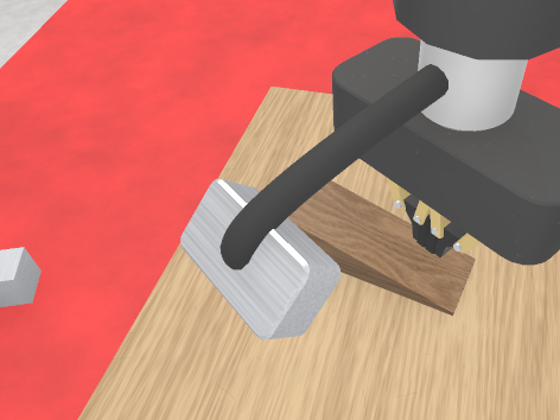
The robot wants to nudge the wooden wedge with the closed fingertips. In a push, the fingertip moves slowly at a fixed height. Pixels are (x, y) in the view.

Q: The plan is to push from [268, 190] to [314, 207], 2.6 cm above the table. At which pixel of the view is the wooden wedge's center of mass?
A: [356, 236]

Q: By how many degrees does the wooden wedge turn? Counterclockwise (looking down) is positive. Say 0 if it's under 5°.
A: 0
